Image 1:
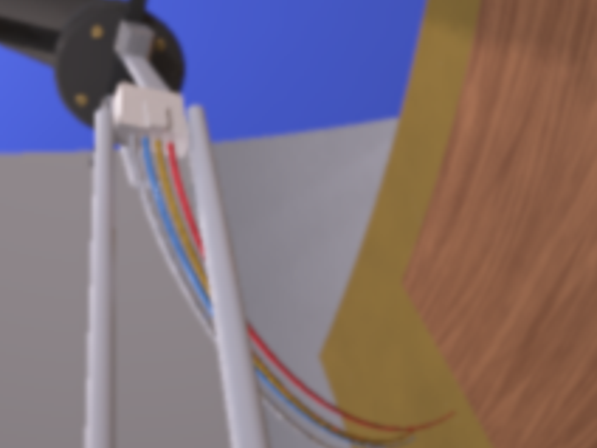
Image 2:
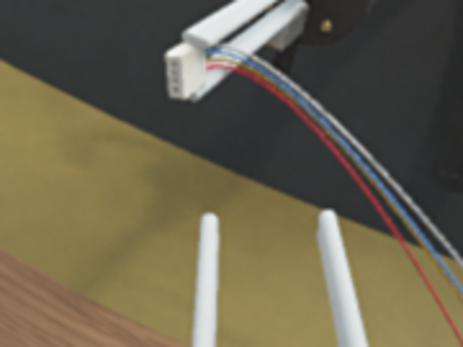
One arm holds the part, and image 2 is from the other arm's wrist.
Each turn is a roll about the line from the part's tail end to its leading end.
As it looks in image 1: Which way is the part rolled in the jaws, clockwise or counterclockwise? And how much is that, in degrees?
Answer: 17° clockwise

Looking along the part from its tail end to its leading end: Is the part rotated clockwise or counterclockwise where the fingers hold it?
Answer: clockwise

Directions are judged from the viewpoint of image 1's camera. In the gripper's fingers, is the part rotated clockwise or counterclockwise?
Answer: clockwise

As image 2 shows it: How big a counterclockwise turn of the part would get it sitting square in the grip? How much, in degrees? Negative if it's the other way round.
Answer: -17
